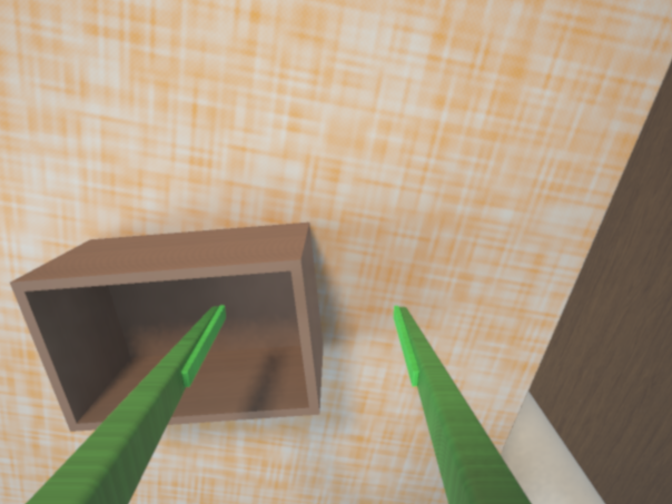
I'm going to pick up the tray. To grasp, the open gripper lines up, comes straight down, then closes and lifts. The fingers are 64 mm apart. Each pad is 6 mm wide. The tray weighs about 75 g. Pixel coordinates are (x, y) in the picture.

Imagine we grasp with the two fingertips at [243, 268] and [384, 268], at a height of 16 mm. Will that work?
Yes.
